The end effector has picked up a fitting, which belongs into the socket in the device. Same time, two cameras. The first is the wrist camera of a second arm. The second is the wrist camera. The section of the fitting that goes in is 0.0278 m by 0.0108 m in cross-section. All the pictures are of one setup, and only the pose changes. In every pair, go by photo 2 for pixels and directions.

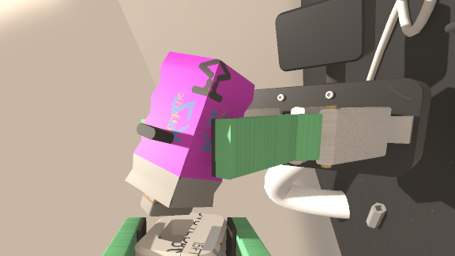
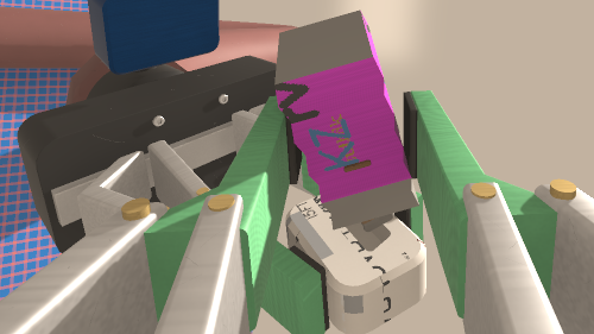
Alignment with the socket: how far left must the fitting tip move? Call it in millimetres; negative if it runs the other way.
5.5
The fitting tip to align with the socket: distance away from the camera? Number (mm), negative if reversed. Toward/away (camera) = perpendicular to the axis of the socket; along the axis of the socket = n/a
-2.5
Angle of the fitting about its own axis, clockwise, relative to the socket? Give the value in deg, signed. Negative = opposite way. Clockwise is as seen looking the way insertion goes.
27
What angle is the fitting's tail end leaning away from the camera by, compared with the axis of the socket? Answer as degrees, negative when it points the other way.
-15

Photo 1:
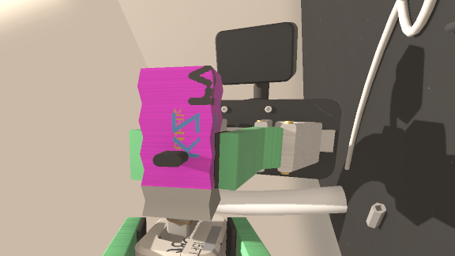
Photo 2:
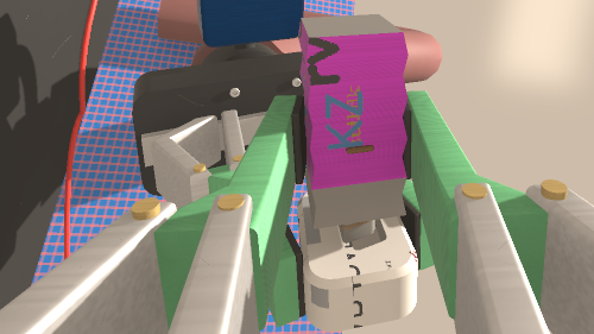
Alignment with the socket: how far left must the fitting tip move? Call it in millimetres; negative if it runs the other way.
-3.7
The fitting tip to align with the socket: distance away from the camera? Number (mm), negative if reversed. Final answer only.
0.8
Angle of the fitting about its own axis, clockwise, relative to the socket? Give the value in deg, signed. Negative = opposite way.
-1
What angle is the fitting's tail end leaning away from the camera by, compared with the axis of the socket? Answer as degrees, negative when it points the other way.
0
